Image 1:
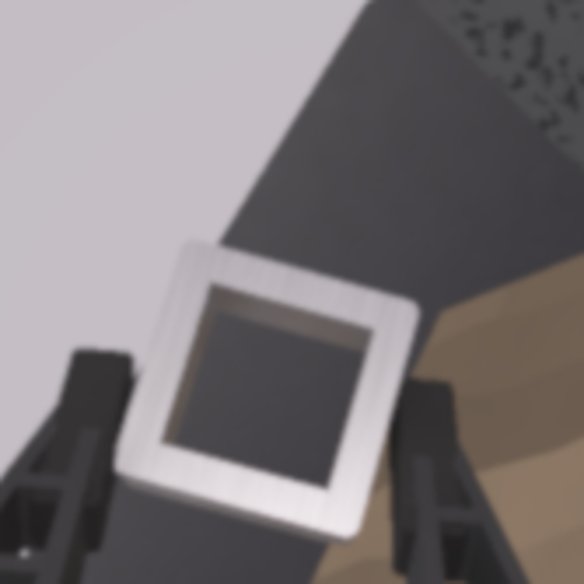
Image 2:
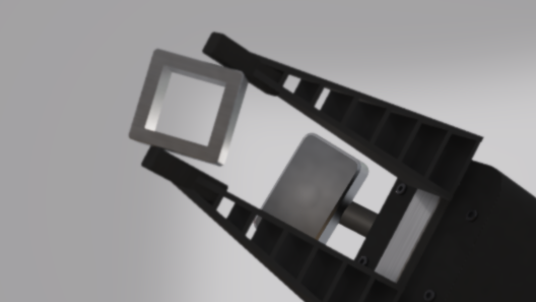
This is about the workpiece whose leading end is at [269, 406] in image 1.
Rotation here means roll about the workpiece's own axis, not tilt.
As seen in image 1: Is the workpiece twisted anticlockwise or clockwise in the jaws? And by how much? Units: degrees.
11° clockwise
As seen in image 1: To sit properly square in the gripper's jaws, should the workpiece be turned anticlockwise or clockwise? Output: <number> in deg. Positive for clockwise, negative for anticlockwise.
-11
